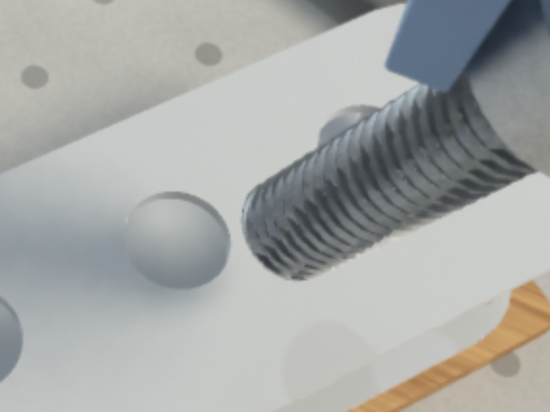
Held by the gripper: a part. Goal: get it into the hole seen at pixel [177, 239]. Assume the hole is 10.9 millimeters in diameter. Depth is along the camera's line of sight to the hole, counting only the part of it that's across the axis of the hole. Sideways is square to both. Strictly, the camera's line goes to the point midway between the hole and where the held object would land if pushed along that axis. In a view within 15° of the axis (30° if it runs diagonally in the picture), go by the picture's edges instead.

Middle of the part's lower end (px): x=286, y=231
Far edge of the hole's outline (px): x=198, y=197
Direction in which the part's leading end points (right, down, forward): [-0.33, 0.36, 0.87]
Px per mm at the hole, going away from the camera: 8.9
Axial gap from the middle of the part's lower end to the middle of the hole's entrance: 11.7 mm
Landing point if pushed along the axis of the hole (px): x=257, y=281
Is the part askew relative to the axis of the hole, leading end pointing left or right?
Left
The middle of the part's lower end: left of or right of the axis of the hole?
Right
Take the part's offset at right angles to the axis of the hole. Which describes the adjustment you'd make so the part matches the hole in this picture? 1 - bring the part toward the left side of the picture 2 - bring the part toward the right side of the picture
1
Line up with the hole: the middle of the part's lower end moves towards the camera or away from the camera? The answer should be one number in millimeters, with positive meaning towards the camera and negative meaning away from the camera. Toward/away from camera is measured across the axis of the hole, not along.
-0.3
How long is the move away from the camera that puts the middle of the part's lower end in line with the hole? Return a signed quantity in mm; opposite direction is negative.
0.3
